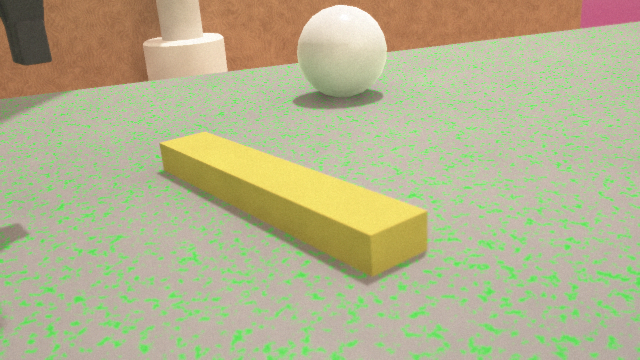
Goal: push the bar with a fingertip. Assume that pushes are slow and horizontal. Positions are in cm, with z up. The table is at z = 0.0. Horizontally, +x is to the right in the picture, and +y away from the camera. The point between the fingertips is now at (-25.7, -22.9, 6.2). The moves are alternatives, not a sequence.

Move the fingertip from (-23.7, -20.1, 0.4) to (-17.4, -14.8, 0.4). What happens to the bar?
It slides, and turns clockwise by about 35° (seen from above).

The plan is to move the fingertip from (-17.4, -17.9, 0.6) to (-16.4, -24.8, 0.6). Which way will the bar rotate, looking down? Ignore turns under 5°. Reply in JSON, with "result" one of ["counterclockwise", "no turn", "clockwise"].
{"result": "no turn"}

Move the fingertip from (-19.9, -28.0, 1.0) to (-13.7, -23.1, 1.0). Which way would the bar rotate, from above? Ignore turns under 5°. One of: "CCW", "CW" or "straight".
CCW

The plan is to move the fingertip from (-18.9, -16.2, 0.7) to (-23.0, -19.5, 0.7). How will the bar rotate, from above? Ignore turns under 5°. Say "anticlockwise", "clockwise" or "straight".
anticlockwise

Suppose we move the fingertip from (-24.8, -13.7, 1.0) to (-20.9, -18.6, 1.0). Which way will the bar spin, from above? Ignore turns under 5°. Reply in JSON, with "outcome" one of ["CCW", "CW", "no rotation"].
{"outcome": "no rotation"}

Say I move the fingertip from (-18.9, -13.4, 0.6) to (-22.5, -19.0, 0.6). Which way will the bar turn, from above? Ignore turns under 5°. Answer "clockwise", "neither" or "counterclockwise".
counterclockwise

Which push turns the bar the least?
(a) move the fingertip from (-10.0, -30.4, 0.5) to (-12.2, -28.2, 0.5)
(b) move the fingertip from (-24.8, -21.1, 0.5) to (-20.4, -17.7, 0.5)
(a)

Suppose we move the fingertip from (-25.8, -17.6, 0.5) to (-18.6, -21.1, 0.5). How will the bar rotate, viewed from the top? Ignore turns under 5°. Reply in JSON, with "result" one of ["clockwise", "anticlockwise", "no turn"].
{"result": "clockwise"}

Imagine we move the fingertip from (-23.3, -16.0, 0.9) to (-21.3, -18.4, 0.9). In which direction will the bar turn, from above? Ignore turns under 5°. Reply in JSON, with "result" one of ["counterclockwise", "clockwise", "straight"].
{"result": "straight"}

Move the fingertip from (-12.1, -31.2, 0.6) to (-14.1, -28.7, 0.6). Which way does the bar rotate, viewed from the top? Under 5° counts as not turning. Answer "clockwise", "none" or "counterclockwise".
none
